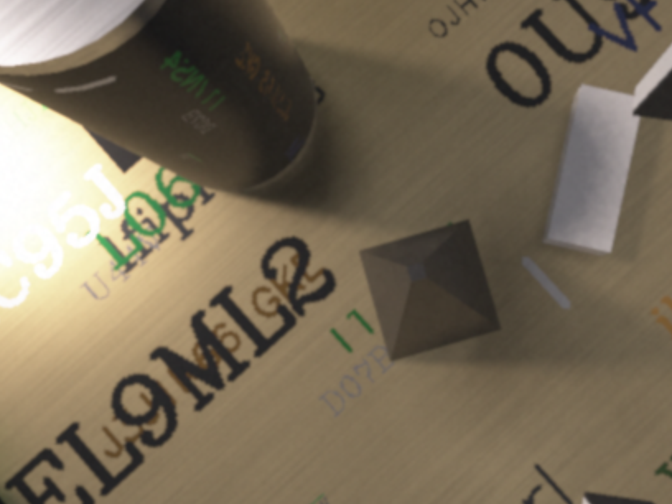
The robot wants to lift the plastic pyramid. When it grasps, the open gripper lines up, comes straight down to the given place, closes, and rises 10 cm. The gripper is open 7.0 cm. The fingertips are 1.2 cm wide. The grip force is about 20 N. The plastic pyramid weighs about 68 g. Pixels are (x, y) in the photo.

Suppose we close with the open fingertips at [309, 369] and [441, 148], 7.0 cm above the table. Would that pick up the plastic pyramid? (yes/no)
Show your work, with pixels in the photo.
Way in: clear.
The fingers overlap it by 1.2 cm from their tips.
They meet a corner or a slope.
That's too steep for friction to hold.
Answer: no
